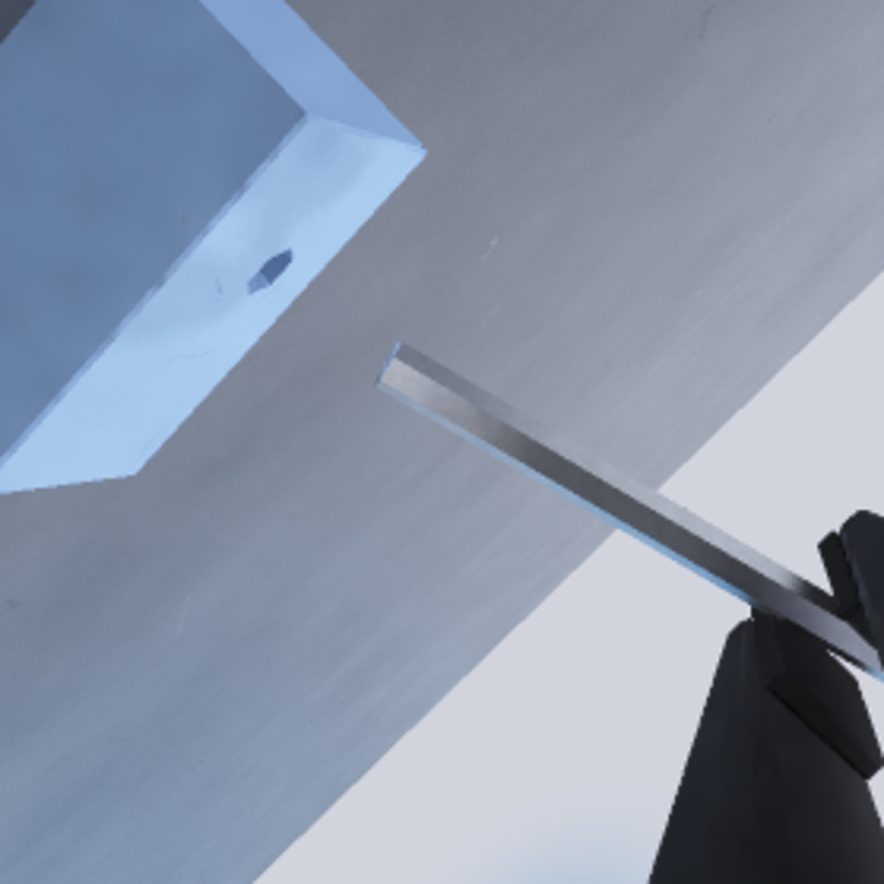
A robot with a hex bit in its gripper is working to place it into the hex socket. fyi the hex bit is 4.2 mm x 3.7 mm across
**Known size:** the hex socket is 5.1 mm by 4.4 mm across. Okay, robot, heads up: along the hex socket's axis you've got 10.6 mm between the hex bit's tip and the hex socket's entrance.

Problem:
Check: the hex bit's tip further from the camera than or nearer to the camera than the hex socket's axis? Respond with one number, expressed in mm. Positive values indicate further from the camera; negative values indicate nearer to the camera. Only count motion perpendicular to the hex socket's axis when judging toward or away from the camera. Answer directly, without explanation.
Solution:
+3.2
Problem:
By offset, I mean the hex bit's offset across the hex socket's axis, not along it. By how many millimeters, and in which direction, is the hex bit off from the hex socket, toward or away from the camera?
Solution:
3.2 mm away from the camera
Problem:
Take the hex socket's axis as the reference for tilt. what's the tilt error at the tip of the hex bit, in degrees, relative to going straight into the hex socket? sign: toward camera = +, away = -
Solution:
+15°
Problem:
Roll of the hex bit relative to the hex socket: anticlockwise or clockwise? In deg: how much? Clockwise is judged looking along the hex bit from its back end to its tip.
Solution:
Unclear from this view: probably between 7 degrees clockwise and 21 degrees anticlockwise. I'd look again from closer, or from another side.
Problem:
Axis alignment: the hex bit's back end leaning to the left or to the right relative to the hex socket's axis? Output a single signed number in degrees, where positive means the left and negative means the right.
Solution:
-17
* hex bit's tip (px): (386, 362)
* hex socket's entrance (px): (270, 271)
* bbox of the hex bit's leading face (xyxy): [373, 340, 398, 384]
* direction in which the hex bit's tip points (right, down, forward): [-0.85, -0.49, -0.18]
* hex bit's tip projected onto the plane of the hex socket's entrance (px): (295, 266)
